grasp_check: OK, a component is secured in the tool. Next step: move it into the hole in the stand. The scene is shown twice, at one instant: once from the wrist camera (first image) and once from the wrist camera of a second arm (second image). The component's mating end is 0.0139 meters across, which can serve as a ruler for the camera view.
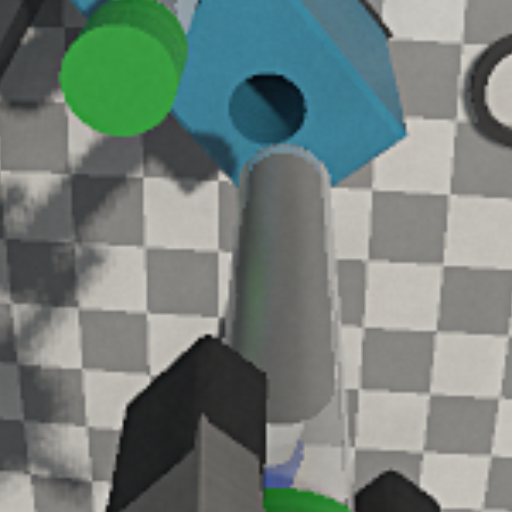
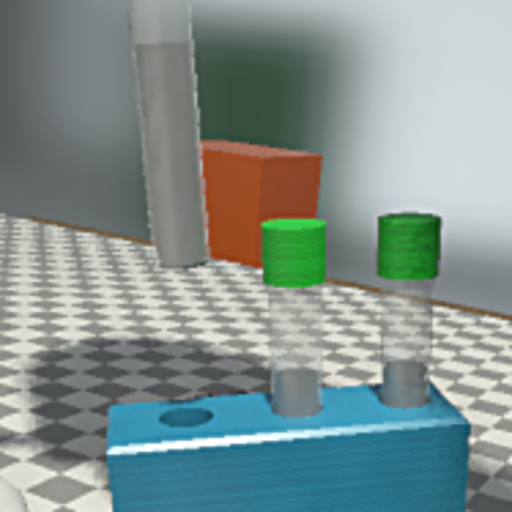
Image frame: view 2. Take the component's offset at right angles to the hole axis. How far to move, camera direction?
6.2 mm away from the camera.
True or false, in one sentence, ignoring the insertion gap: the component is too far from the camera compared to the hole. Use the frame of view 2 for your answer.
False, it is not too far from the camera.
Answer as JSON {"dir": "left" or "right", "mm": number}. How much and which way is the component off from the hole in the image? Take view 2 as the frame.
{"dir": "right", "mm": 1.8}
